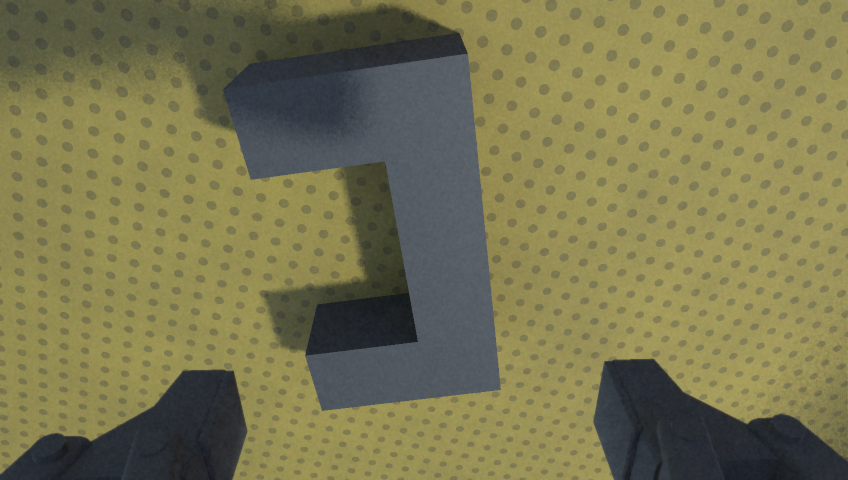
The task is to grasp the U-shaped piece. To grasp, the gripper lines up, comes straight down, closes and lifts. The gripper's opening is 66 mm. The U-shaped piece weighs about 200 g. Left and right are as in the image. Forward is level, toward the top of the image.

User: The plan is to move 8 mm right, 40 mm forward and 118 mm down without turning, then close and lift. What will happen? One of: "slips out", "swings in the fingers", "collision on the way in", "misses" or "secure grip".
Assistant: collision on the way in

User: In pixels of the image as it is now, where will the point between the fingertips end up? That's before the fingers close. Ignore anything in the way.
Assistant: [437, 45]

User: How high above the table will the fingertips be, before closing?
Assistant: 10 mm

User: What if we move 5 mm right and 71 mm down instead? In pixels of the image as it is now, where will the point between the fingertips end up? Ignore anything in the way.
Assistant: [433, 219]

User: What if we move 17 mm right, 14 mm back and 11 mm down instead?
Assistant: [499, 406]

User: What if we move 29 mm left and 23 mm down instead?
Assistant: [283, 322]

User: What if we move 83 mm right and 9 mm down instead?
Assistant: [829, 355]

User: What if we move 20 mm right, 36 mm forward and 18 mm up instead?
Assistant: [572, 288]

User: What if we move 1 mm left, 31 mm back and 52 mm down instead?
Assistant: [413, 346]
